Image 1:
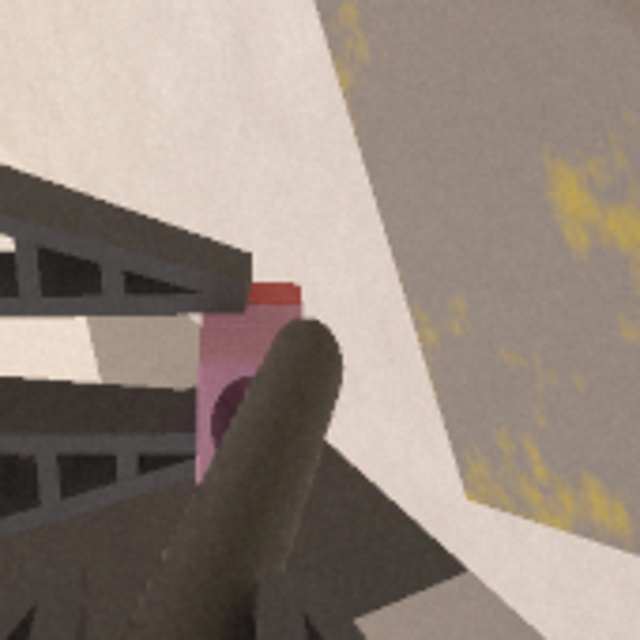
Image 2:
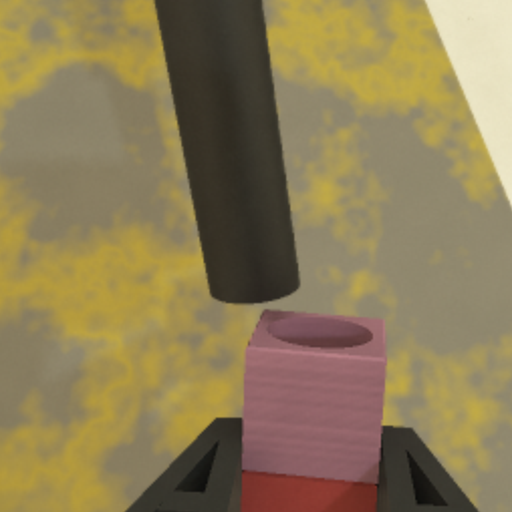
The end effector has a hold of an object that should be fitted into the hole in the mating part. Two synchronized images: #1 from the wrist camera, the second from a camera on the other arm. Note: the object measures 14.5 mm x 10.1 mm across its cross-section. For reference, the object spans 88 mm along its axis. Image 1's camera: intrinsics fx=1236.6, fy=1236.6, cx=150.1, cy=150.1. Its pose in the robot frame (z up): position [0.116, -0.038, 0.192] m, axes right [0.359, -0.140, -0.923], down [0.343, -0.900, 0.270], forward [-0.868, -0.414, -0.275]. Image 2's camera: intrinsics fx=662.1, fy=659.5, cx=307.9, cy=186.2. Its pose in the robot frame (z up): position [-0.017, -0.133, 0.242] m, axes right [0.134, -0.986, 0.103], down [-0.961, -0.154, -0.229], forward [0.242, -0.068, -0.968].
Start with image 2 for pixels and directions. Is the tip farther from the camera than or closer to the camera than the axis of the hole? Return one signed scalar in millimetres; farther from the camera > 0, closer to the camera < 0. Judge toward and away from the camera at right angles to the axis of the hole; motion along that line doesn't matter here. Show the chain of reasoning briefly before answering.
Image 2: tip at (254, 287), hole at (319, 331)
Image 1: tip at (304, 369), hole at (251, 426)
Let g be the gap along the axis, d the offset away from image 2's camera, and s the offset to the right in image 2
s ≈ -10.2 mm
In image 2 it looks 6.3 mm out along the axis: 0.92 g + 0.39 d + 0.02 s = 6.3
In image 1 it looks 7.1 mm across the axis (right is positive): 1.0 d + 0.06 s = 7.1
Solving: g = 3.8 mm, d = 7.7 mm
=> 7.7
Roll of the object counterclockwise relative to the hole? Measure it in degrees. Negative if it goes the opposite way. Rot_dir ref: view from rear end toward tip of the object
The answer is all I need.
-1
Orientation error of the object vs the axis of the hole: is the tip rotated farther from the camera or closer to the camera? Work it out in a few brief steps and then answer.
If it were straight, the object would be seen about 71° from end-on
It's seen about 61° from end-on
Its rear end leans 71 - 61 = 10° closer to the camera, so its tip points farther from the camera
=> farther
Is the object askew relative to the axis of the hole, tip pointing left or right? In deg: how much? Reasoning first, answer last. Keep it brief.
Tip at (254, 287)
30 mm back along its center line: (224, 101)
If it were straight, that would be at (261, 95)
The difference has a component of 33.7 px left
At about 6.92 px/mm, that's 33.7 / 6.92 = 4.9 mm
Its rear end leans asin(4.9 / 30) = 9° that way, so its tip points right
=> right, 9 deg
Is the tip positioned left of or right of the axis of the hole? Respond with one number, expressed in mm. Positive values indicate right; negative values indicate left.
-10.2
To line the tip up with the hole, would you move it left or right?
right
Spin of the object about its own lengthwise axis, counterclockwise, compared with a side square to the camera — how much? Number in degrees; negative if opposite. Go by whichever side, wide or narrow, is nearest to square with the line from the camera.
-15
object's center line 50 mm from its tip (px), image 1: (231, 550)
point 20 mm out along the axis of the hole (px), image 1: (253, 512)
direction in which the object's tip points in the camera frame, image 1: [0.25, -0.17, 0.95]
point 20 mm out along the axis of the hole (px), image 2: (327, 198)
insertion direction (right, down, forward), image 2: [-0.05, 0.98, 0.18]
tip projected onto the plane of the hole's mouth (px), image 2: (254, 309)
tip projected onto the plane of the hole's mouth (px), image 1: (303, 356)
